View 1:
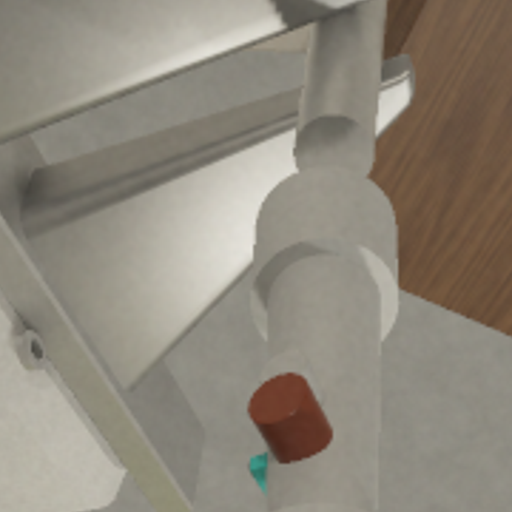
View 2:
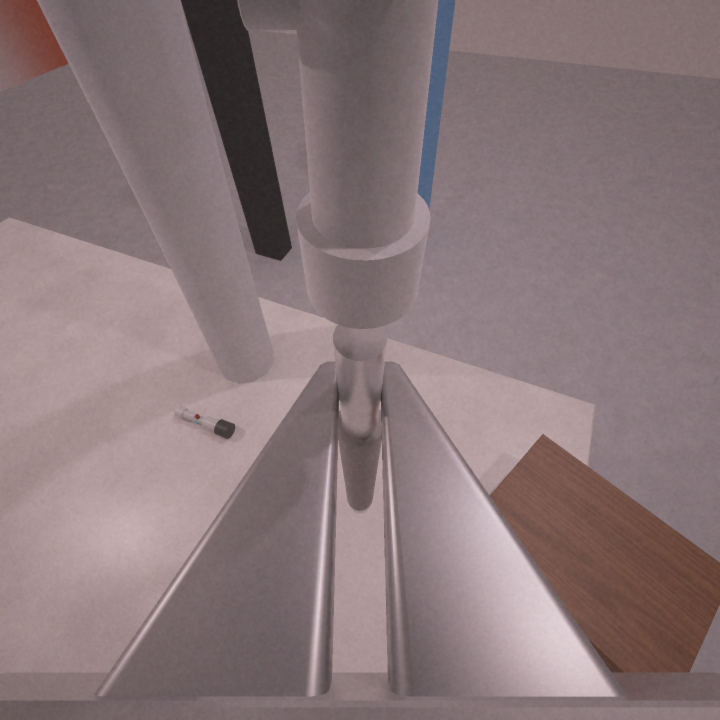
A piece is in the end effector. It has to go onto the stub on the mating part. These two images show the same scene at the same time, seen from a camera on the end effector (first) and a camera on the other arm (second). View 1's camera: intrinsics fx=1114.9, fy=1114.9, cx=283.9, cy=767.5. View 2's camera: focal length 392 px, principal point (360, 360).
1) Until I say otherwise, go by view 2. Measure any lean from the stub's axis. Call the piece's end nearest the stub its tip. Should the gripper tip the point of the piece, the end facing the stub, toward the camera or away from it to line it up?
Away from it
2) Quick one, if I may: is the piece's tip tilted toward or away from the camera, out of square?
Toward
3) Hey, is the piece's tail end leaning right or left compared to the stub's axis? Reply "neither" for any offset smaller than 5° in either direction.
neither
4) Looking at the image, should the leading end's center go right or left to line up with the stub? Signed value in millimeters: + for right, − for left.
0
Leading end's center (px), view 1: (325, 231)
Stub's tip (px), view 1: (333, 154)
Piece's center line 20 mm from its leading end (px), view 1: (323, 388)
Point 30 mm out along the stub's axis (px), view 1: (307, 382)
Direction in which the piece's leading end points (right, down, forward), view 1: [0.03, -0.87, 0.49]
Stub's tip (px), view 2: (360, 337)
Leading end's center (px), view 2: (362, 287)
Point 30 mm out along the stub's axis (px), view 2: (360, 114)
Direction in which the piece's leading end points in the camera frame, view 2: [0.00, 0.55, 0.84]
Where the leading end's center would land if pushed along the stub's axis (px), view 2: (361, 337)
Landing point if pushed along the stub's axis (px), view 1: (334, 157)
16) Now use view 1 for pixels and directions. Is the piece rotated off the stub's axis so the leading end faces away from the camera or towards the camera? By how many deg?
1° away
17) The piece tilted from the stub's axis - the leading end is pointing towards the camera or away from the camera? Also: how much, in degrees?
1° away
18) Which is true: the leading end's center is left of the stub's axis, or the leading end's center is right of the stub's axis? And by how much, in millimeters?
0 mm
